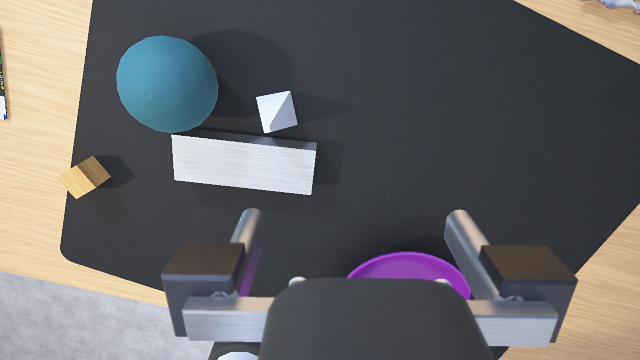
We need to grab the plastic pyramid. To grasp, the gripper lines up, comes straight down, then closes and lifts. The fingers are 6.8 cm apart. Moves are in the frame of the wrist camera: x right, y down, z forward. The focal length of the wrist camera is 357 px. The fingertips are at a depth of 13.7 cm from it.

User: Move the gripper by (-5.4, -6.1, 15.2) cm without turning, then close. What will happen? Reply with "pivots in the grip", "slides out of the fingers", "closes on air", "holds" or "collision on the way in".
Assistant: holds

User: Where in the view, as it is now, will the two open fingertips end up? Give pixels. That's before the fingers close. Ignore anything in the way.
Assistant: (227, 125) and (311, 125)

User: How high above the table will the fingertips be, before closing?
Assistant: 4.3 cm

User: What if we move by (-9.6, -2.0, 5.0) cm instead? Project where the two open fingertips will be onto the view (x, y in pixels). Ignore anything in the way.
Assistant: (96, 173) and (225, 174)

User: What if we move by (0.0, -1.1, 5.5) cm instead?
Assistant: (281, 190) and (408, 191)

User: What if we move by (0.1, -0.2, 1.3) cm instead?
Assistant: (272, 215) and (434, 216)

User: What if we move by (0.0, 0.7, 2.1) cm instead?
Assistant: (273, 234) and (427, 235)

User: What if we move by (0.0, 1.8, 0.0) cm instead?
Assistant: (266, 270) and (443, 272)

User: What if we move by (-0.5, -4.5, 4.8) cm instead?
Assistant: (270, 126) and (402, 126)

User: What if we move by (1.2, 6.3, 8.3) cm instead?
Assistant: (305, 309) and (416, 311)
